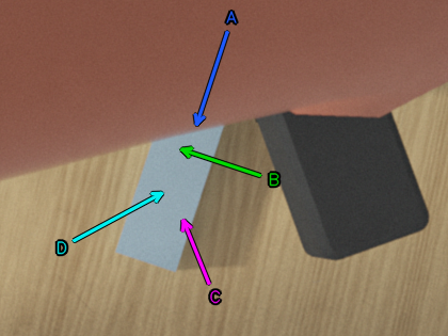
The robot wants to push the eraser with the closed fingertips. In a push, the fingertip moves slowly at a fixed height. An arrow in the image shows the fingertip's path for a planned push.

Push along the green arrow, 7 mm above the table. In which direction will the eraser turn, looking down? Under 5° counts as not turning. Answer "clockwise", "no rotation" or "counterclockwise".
counterclockwise
